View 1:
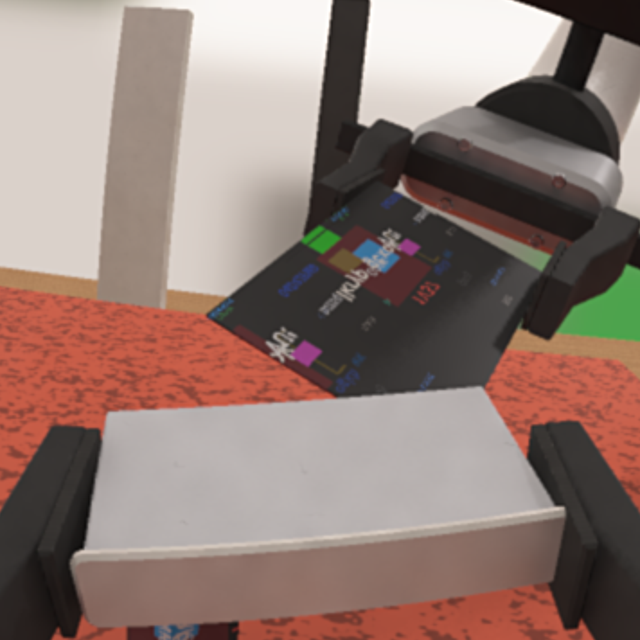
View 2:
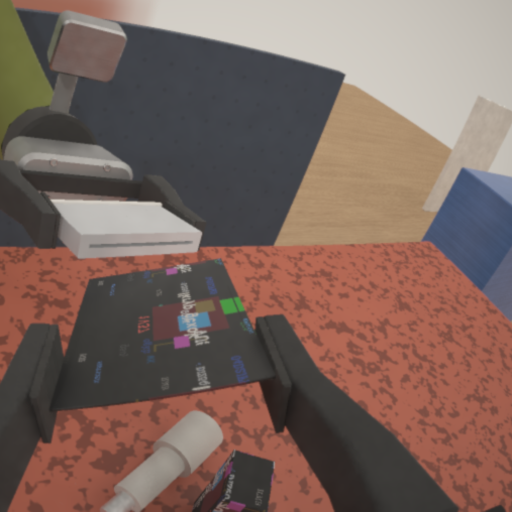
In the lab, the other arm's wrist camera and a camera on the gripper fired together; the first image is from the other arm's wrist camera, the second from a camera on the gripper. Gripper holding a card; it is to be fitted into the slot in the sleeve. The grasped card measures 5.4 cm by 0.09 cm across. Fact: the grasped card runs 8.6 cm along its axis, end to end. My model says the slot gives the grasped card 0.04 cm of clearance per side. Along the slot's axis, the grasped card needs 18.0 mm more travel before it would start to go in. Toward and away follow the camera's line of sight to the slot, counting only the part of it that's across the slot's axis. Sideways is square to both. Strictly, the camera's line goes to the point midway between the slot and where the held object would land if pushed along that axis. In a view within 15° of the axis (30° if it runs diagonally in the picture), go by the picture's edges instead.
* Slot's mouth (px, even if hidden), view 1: (299, 428)
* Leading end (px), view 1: (320, 387)
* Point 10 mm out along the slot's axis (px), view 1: (293, 398)
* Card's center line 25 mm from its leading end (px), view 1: (373, 327)
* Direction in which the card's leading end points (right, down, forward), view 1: [-0.39, 0.37, -0.84]
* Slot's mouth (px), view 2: (144, 244)
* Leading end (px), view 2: (154, 269)
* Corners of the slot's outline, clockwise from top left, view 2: (91, 244), (191, 240), (191, 244), (90, 248)
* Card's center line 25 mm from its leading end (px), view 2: (155, 294)
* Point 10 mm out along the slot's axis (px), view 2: (157, 254)
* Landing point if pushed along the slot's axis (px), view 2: (131, 250)
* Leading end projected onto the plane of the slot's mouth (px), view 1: (334, 439)

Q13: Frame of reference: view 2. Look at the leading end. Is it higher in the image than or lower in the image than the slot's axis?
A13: Lower

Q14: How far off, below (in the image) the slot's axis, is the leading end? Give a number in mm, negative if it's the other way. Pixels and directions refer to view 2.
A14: +5.7

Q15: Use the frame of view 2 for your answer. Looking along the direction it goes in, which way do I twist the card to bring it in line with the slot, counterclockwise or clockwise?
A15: Twist it 21° clockwise.

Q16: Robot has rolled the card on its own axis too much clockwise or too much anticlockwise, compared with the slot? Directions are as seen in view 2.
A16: anticlockwise

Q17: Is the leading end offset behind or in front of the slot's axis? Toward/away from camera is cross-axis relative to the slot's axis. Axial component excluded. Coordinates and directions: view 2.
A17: In front

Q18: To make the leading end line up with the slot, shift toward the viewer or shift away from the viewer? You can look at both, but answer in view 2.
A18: Away

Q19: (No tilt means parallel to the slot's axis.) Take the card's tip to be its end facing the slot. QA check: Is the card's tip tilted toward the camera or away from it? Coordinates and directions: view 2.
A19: The tip is tilted 31° away from the camera.

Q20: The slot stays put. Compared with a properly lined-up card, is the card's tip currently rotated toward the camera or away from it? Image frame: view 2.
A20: The tip is rotated 31° away from the camera.

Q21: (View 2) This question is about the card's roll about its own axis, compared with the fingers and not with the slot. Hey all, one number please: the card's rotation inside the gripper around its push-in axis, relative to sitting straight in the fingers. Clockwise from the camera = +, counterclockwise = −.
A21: -8°
